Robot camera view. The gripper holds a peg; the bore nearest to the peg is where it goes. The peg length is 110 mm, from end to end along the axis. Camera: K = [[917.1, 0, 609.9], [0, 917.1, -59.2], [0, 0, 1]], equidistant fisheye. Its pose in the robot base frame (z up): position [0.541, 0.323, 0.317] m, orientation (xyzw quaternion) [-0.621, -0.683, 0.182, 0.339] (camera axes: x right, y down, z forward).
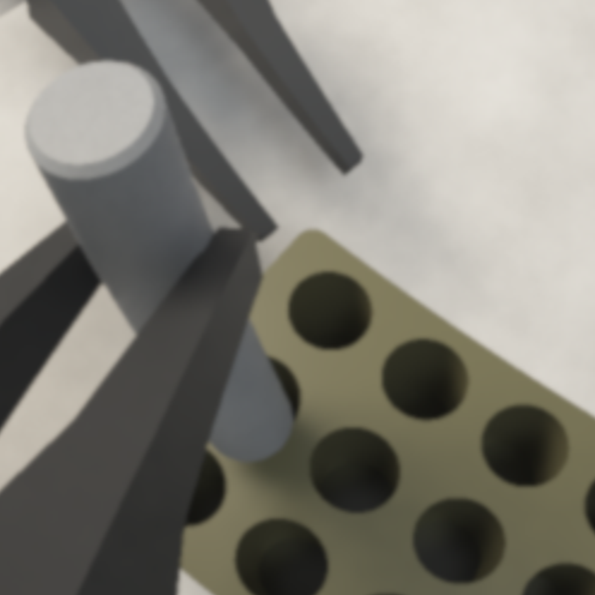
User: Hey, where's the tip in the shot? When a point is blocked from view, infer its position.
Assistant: (248,421)
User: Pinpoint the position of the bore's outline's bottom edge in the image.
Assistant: (250,437)
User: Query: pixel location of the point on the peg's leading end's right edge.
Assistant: (287,426)
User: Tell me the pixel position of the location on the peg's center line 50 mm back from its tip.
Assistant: (192,322)
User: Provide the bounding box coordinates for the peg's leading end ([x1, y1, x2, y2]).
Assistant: [210, 385, 287, 458]
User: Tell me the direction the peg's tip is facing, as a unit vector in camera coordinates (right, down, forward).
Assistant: [-0.11, 0.78, 0.62]
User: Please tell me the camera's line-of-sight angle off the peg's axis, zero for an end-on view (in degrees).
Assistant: 25°
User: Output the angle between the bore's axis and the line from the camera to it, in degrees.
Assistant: 15°
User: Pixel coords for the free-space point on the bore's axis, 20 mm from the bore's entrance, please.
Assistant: (248,373)
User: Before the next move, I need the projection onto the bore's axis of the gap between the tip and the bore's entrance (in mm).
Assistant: 9.9 mm
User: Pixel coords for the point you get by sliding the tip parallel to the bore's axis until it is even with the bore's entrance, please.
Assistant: (253,430)
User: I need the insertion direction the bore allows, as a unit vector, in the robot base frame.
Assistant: [0.00, 0.00, -1.00]
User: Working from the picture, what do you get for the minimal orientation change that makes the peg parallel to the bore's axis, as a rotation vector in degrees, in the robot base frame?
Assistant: [-8, 8, 0]
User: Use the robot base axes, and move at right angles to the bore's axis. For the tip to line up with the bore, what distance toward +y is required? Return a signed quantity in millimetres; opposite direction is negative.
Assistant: -0.4
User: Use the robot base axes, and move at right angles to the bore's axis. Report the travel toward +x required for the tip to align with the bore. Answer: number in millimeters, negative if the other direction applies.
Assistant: -8.9
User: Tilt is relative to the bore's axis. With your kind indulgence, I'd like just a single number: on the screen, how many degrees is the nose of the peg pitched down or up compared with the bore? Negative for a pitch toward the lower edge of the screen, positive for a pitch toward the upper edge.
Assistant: -8°
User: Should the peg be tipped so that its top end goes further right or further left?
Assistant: right
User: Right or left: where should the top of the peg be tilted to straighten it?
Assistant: right
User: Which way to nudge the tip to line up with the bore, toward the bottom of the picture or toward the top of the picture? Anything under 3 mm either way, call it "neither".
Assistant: up
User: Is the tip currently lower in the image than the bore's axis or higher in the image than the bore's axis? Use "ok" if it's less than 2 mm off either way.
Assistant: lower
